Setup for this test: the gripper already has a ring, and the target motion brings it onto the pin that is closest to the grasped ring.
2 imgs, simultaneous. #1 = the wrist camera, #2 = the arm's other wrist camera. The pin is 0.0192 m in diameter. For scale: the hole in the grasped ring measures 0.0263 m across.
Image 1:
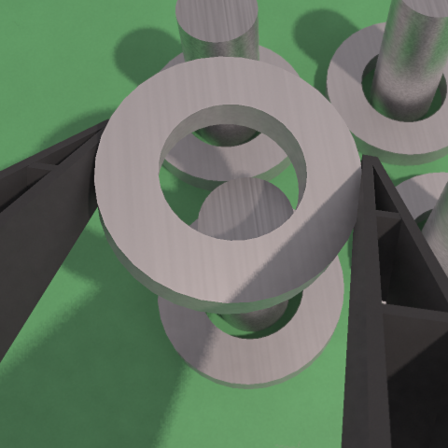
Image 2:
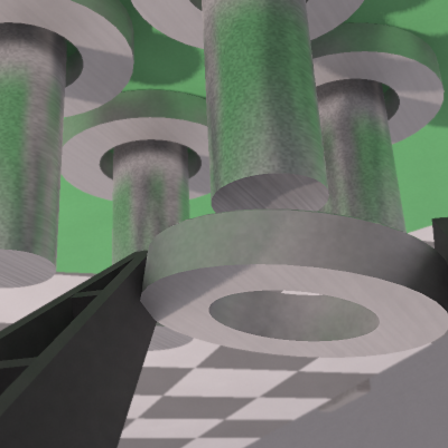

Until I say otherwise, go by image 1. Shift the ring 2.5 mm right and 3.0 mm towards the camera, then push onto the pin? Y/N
No. Tilt the ring's tail end 9° left and 2° away from the camera, pivoting on its leading end. Then make that move, and push it straight on.
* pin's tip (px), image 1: (246, 221)
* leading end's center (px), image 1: (229, 186)
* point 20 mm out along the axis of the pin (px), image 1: (242, 180)
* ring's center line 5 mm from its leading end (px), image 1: (232, 175)
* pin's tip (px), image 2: (270, 200)
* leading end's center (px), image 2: (297, 268)
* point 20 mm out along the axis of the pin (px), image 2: (280, 319)
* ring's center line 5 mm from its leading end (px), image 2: (295, 298)
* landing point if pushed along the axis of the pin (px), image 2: (290, 203)
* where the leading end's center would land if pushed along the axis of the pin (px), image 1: (232, 209)
